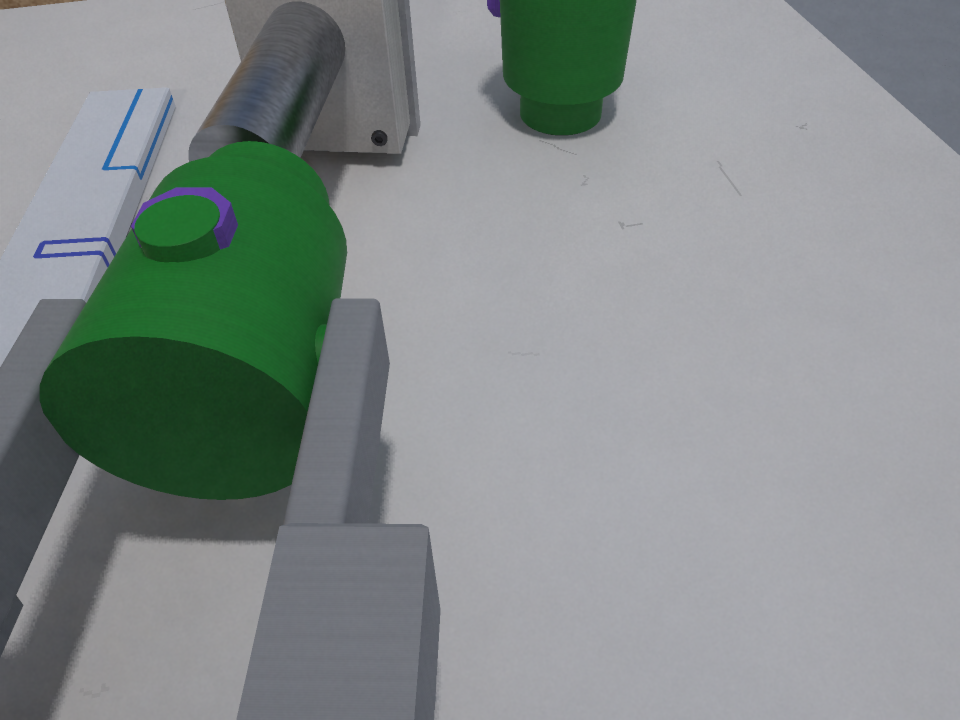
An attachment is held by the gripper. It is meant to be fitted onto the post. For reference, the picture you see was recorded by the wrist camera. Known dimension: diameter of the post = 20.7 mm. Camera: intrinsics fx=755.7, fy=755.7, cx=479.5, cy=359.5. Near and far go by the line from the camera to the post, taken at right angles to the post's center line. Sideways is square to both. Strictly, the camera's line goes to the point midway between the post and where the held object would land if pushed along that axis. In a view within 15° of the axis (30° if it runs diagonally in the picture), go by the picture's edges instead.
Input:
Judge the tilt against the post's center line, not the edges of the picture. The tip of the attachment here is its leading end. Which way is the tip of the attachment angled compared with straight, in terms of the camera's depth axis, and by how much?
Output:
Away from the camera, 3°

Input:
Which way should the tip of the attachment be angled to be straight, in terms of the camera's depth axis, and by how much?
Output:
Toward the camera, 3°

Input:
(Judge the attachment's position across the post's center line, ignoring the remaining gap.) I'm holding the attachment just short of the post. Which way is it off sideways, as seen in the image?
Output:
Right.

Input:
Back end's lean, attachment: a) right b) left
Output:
a

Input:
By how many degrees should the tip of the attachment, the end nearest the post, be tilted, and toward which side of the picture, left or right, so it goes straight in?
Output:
3° to the right
